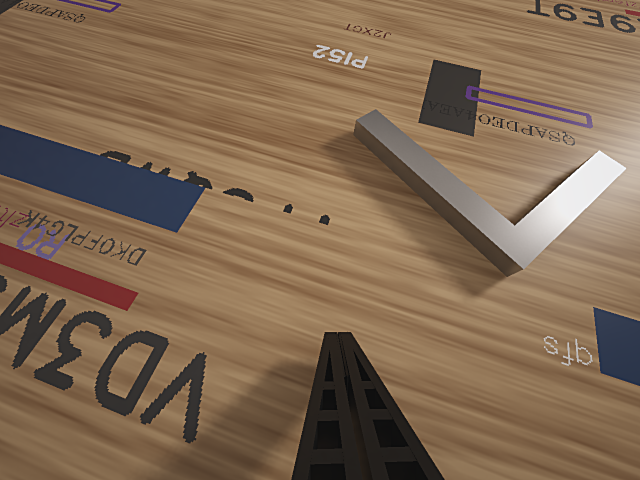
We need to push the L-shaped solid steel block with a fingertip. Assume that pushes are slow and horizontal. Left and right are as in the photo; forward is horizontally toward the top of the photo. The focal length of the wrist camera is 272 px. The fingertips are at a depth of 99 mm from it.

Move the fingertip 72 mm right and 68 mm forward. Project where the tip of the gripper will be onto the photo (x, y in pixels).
(482, 194)

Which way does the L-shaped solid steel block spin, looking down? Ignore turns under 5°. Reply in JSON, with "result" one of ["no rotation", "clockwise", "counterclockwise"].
{"result": "no rotation"}
